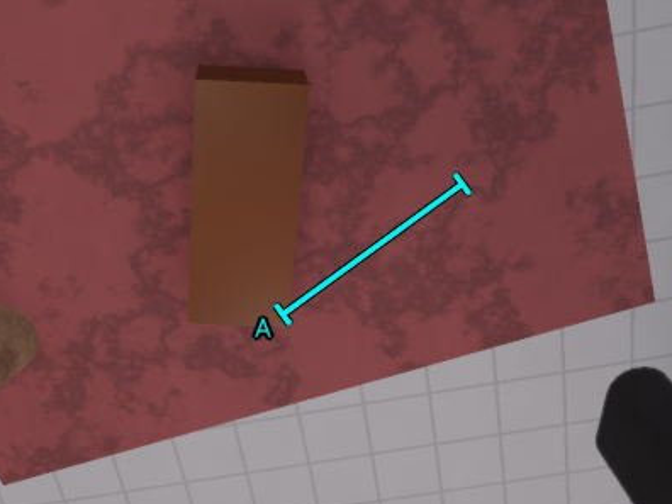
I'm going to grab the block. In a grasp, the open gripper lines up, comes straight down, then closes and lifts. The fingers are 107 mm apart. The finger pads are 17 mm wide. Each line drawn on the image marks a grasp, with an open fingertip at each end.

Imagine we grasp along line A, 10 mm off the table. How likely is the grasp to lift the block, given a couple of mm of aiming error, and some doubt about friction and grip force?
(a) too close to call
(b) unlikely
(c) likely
b
